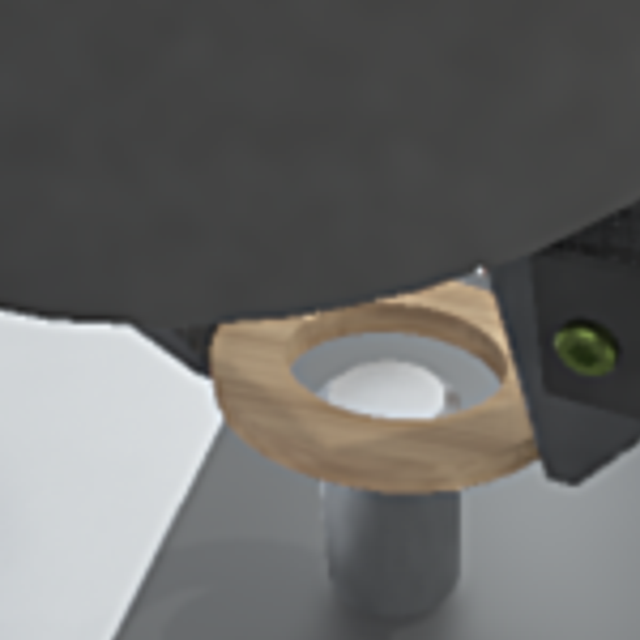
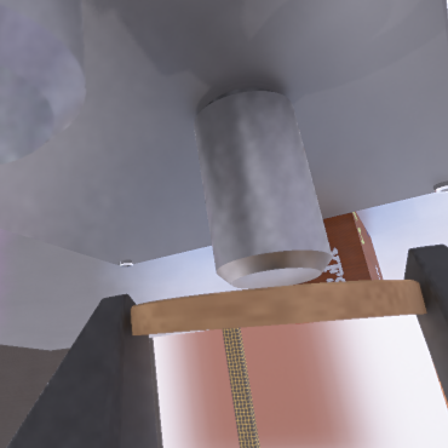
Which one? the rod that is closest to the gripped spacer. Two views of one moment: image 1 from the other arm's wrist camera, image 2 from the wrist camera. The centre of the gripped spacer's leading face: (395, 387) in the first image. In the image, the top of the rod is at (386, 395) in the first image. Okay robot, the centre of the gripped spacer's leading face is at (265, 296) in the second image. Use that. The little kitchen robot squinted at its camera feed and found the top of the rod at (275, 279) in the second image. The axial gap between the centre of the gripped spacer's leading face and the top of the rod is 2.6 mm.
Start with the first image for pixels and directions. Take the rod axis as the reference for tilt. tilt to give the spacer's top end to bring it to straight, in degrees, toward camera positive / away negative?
+4.9°
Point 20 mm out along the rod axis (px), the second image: (305, 426)
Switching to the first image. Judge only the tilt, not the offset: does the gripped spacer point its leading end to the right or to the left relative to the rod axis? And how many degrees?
Left, 5.0°
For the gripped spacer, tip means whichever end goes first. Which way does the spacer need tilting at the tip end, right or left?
Right
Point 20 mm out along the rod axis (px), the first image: (379, 243)
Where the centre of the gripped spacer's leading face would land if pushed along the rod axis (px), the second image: (261, 279)
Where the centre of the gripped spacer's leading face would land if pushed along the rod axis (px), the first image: (396, 405)
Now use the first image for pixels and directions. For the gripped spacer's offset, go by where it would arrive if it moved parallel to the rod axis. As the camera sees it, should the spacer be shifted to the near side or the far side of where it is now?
the far side
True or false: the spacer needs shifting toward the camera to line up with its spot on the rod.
False
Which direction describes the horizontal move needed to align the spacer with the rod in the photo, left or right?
Left
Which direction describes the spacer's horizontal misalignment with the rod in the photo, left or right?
Right
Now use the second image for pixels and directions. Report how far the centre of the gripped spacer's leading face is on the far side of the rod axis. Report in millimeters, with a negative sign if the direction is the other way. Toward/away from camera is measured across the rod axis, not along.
-1
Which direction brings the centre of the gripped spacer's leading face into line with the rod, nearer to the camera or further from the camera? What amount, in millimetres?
Further, 1 mm
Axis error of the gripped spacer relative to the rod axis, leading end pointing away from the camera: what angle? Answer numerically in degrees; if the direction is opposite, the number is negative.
-6.8
